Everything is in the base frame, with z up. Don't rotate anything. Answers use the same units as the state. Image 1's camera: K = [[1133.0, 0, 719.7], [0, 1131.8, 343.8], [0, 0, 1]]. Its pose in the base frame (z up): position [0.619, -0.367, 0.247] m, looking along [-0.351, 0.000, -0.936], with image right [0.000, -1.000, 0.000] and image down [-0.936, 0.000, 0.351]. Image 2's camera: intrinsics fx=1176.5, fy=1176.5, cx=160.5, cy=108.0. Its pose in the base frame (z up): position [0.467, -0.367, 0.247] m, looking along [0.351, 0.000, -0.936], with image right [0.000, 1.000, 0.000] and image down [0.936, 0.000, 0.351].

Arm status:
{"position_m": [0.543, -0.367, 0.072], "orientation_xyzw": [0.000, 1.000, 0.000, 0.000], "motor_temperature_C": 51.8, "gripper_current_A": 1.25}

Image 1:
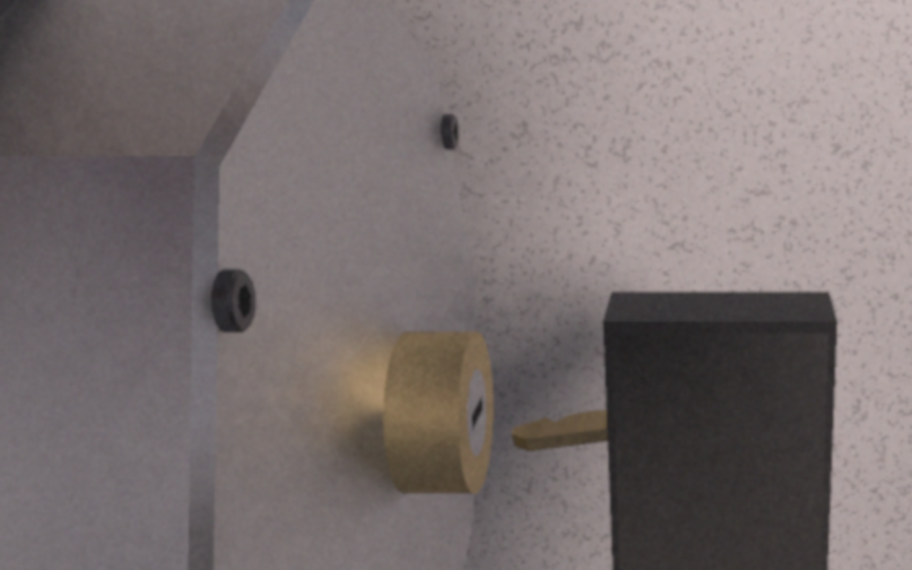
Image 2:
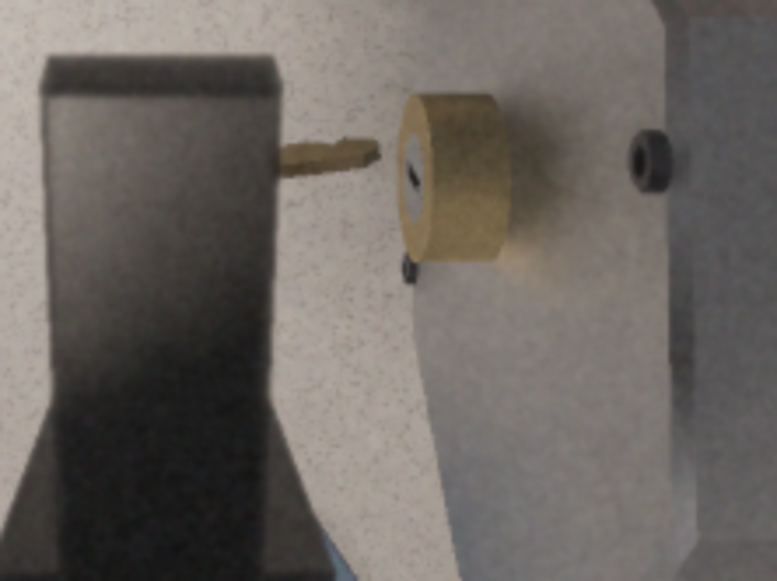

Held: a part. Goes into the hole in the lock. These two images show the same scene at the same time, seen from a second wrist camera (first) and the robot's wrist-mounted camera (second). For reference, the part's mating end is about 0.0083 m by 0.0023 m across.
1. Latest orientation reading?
[0.000, 1.000, 0.000, 0.000]
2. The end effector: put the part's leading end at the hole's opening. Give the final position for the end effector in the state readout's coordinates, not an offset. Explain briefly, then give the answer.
Now at [0.543, -0.367, 0.072]
Move by [0.005, 0.006, 0.001]
x: 0.543 + 0.005 = 0.548
y: -0.367 + 0.006 = -0.361
z: 0.072 + 0.001 = 0.073
So: [0.548, -0.361, 0.073]
